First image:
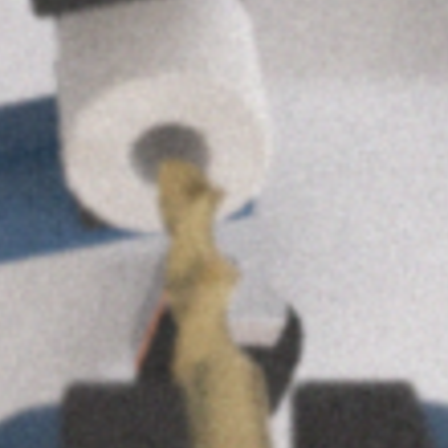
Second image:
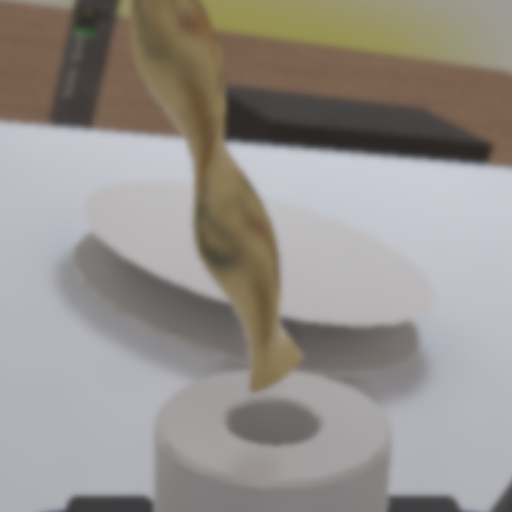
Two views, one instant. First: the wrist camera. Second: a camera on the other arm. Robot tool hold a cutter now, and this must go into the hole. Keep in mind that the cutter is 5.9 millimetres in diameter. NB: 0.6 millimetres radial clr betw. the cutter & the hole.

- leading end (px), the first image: (190, 181)
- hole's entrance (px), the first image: (169, 157)
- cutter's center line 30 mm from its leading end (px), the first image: (215, 358)
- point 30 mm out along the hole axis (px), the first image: (206, 425)
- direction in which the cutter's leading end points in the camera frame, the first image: [0.00, -0.31, 0.95]
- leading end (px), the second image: (275, 372)
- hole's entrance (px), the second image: (272, 420)
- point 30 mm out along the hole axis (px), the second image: (287, 25)
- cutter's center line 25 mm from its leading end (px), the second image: (180, 61)
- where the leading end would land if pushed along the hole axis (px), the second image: (274, 411)
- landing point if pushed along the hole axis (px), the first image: (186, 156)
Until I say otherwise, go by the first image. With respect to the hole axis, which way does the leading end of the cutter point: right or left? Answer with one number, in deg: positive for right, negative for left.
0
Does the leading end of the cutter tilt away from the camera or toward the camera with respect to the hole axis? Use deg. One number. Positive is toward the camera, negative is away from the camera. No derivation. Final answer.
-17
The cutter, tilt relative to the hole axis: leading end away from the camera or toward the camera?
away
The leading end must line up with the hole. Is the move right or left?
left
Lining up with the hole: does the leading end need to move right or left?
left
